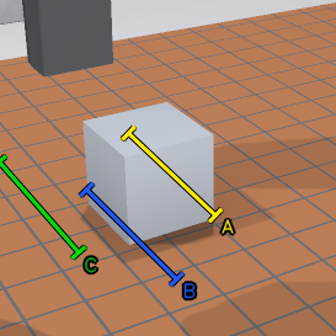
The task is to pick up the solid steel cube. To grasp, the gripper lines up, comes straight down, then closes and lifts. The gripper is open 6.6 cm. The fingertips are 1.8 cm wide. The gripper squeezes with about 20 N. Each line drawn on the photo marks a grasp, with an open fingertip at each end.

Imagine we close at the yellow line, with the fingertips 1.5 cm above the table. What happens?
It's held firmly, and lifts cleanly.
